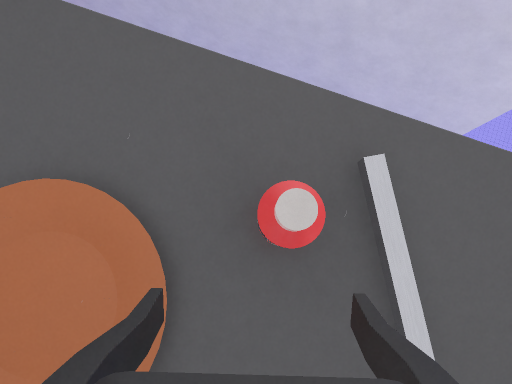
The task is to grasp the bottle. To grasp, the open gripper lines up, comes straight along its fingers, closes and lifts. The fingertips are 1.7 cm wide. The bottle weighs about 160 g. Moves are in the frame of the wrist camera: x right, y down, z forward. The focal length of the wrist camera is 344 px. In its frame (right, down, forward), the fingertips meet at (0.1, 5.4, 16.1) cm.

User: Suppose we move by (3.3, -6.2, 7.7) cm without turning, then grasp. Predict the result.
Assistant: A finger catches its edge, and pushes it aside.

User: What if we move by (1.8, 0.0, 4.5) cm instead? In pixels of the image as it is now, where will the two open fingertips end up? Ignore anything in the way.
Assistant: (213, 280) and (361, 284)

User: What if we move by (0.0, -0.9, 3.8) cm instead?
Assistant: (181, 268) and (333, 272)

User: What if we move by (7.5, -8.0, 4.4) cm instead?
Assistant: (309, 147) and (457, 150)

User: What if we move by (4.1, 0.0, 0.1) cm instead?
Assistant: (251, 304) and (439, 309)
